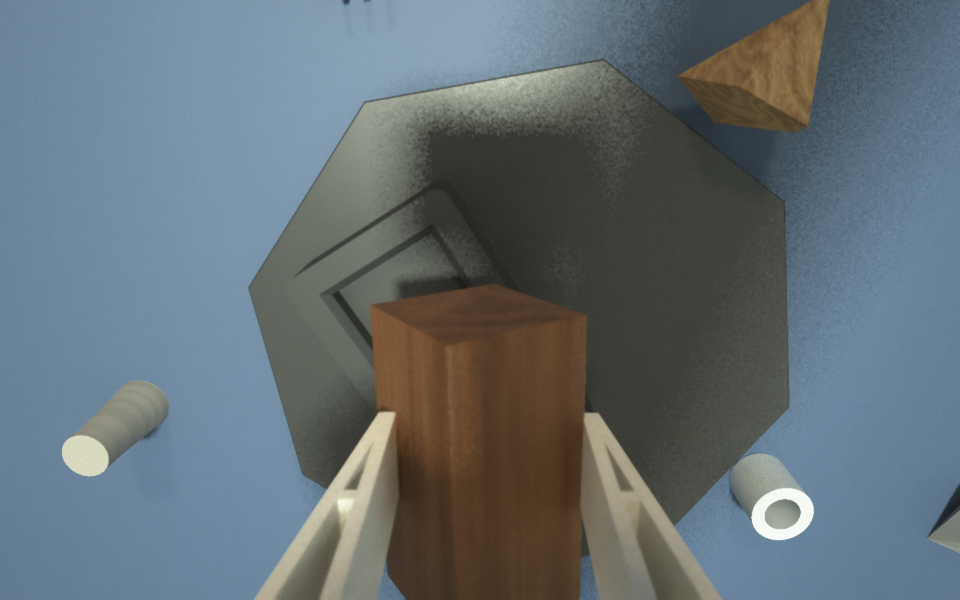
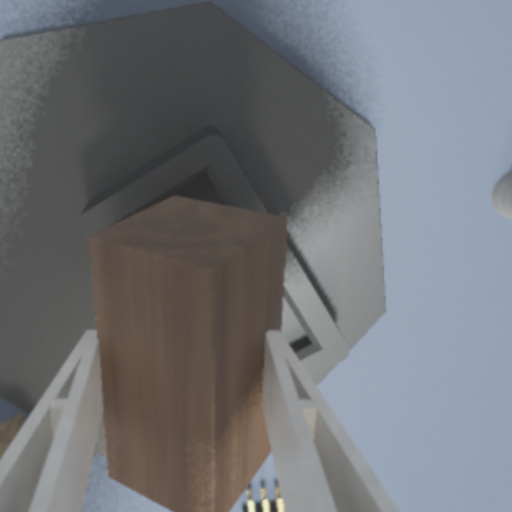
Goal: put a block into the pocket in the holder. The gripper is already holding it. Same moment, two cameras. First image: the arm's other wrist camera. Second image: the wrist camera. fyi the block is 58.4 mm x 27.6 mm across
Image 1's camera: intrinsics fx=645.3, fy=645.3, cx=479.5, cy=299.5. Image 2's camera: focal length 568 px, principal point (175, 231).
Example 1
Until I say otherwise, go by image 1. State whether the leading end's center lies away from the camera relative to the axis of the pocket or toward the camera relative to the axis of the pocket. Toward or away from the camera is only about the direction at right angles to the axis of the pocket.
away
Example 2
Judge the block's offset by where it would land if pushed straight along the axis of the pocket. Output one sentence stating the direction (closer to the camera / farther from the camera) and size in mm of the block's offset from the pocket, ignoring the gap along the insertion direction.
The block is 3.1 mm farther from the camera.
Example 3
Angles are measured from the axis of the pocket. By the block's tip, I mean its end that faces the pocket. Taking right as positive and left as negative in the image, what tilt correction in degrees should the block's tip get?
32°
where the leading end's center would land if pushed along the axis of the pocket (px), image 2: (220, 280)
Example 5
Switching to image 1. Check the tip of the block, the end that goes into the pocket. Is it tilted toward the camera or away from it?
Away from it
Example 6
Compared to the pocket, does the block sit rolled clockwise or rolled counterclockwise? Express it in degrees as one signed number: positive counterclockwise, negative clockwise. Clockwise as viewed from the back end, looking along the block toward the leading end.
-32
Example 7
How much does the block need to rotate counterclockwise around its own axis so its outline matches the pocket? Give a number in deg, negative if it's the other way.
32
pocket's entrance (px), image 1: (448, 366)
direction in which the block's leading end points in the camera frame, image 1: [-0.54, -0.21, 0.82]
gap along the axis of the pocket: 0.0252 m
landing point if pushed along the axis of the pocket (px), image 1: (447, 377)
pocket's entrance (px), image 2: (218, 290)
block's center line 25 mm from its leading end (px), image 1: (507, 481)
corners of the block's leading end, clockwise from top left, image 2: (177, 197), (286, 218), (273, 443), (181, 404)
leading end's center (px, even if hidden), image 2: (227, 323)
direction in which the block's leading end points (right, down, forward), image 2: [0.56, -0.32, 0.77]
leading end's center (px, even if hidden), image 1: (439, 428)
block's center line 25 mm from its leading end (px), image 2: (165, 379)
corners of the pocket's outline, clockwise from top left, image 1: (330, 297), (430, 234), (560, 431), (464, 482)
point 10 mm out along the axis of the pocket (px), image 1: (445, 384)
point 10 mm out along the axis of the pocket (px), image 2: (220, 306)
